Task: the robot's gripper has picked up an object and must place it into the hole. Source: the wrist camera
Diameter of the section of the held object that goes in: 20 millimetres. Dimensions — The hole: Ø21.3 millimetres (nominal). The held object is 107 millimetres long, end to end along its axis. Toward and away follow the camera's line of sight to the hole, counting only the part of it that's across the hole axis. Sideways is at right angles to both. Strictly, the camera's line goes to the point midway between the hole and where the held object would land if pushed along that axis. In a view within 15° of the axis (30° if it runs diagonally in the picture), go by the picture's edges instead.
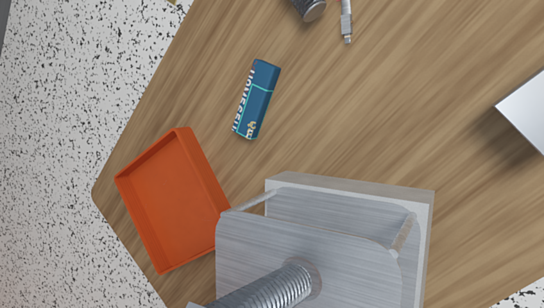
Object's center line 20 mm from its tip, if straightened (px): [278, 300]
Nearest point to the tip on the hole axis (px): [297, 281]
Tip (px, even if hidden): [296, 281]
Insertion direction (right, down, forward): [0.50, -0.15, 0.85]
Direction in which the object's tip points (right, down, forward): [0.56, -0.01, 0.83]
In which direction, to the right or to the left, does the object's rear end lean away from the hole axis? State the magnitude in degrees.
9° left
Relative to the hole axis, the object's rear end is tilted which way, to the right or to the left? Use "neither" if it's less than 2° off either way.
Left
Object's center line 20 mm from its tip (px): [275, 293]
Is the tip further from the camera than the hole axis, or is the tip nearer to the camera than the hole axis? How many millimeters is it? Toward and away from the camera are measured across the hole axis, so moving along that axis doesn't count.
0.3 mm further
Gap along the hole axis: 3.5 mm
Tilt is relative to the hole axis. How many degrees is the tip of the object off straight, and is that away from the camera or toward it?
4°, away from the camera
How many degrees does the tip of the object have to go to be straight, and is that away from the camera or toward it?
4°, toward the camera
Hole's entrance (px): [300, 278]
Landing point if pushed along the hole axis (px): [299, 278]
